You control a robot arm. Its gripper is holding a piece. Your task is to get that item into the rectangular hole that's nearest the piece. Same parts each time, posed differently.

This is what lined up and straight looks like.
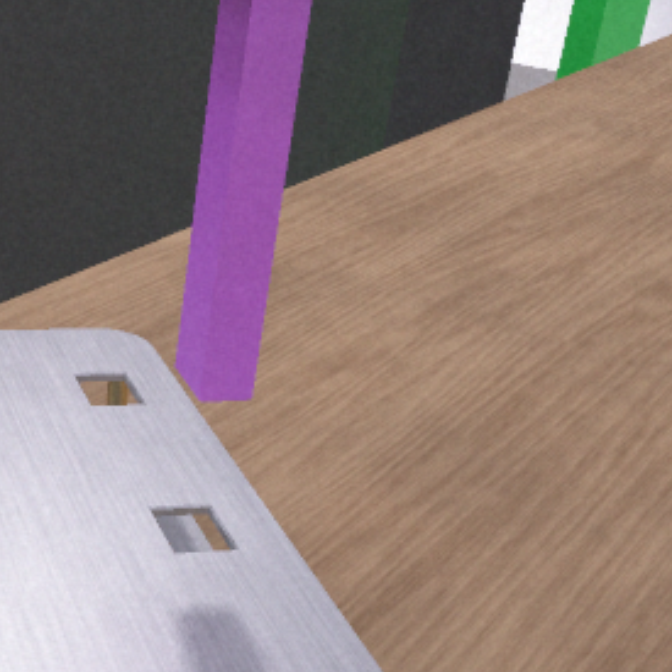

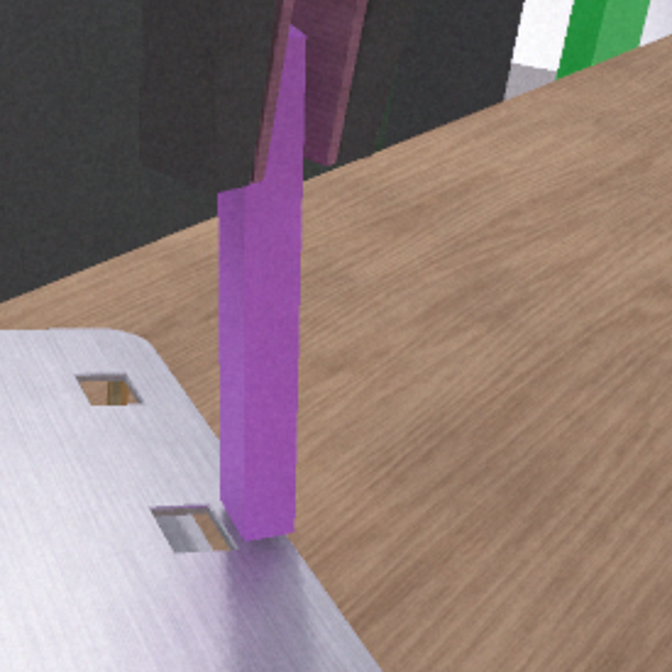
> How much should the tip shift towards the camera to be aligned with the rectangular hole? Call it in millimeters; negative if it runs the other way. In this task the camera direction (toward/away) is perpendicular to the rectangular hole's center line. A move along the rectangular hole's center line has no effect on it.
5
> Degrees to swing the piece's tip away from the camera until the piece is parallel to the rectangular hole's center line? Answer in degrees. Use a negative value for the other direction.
-6
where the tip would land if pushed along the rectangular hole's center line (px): (256, 523)

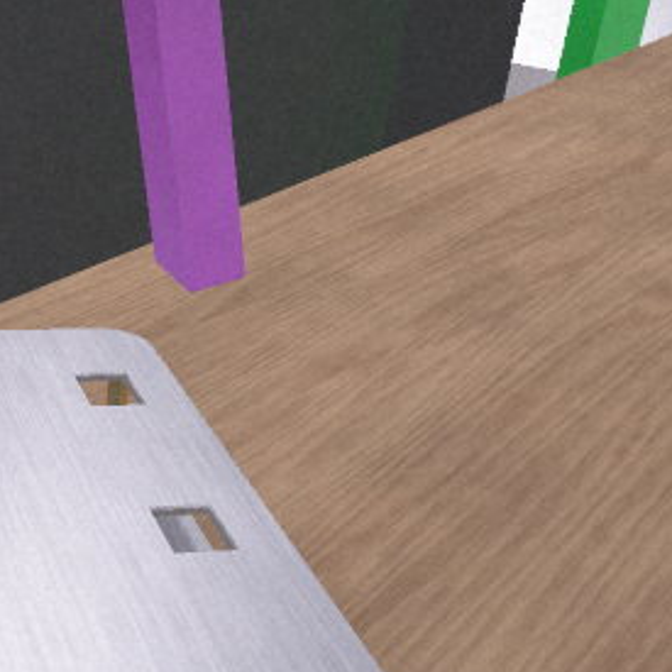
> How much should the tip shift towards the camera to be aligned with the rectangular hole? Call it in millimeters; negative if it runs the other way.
-14
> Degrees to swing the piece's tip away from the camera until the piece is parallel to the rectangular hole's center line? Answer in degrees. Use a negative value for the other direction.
-5
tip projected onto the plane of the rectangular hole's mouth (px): (162, 566)

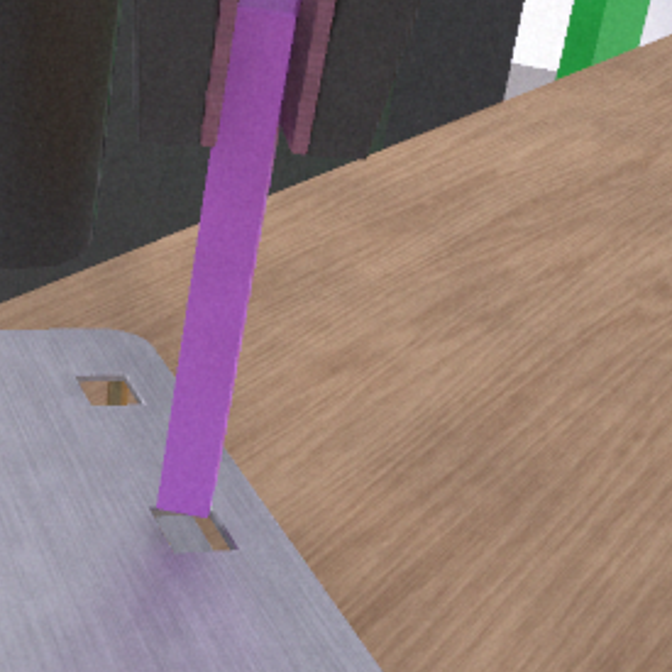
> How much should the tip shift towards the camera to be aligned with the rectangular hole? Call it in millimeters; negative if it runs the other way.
5
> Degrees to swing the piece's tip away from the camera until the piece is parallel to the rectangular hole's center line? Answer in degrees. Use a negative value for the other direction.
-5
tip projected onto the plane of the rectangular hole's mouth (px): (184, 514)

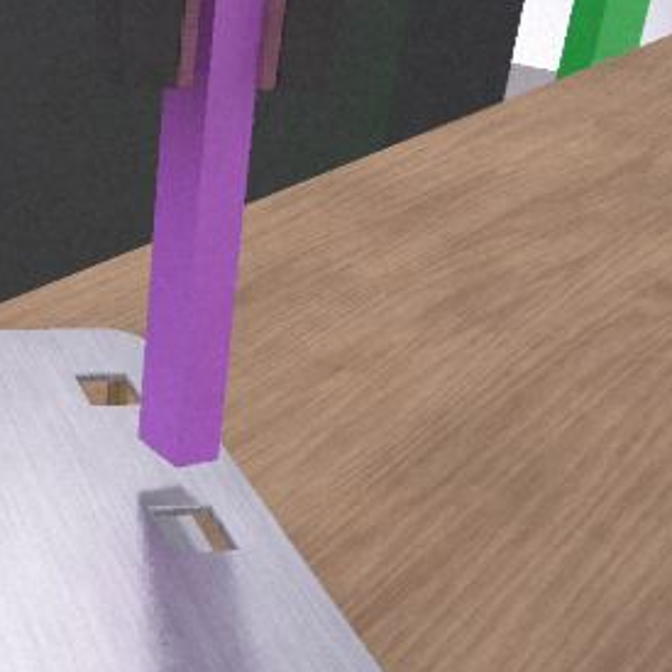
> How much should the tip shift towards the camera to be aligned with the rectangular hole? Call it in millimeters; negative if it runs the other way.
15
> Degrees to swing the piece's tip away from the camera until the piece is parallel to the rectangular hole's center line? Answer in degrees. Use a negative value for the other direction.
2
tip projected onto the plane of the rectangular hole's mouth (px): (173, 484)

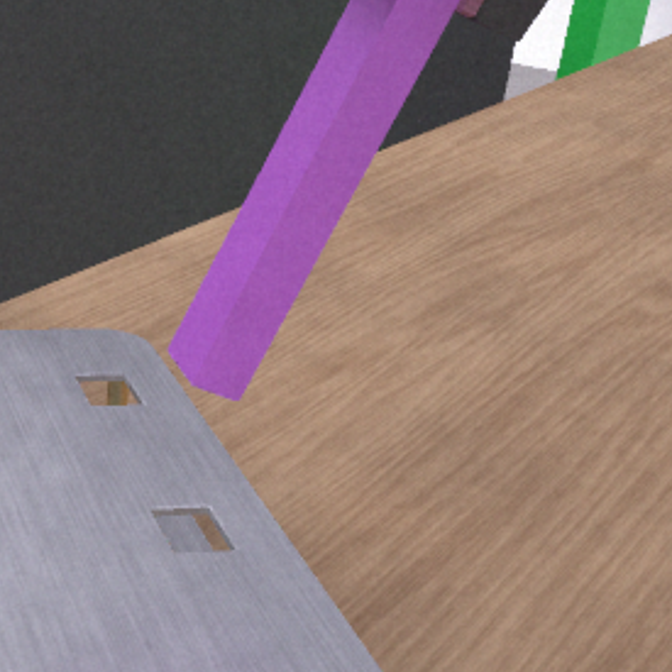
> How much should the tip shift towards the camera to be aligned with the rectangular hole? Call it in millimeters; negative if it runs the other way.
-4
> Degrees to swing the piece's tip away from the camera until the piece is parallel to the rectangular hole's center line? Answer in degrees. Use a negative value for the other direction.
8
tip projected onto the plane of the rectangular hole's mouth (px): (180, 537)

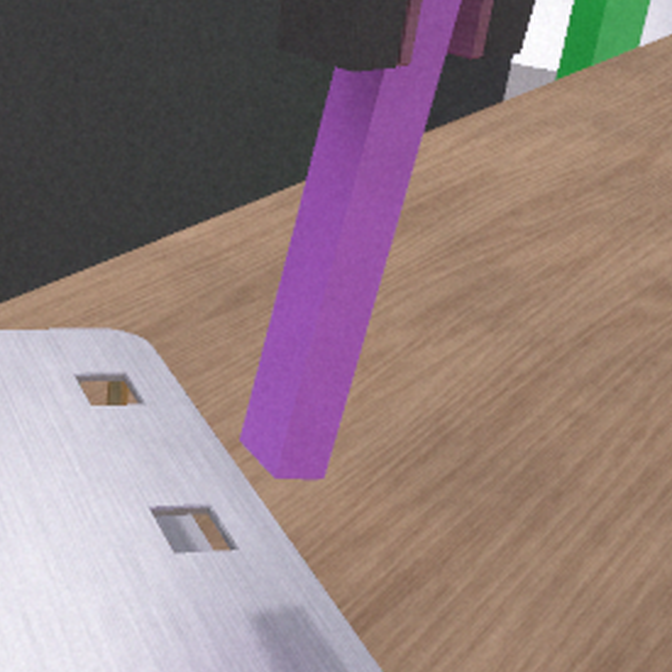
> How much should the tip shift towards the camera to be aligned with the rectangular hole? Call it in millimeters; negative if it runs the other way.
-7
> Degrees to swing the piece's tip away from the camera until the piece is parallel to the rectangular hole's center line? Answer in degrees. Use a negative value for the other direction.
3
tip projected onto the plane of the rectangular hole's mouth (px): (264, 559)

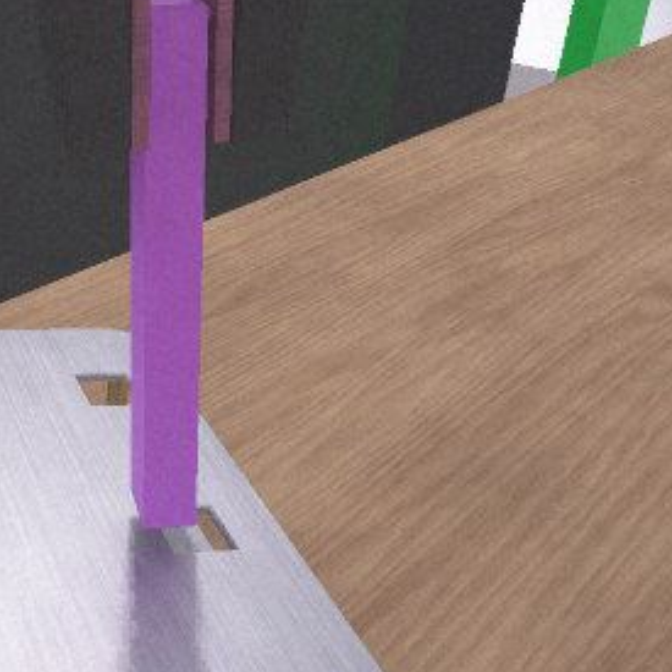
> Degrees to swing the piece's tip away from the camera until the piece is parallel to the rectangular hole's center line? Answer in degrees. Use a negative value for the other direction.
-2
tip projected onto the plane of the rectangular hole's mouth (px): (160, 525)
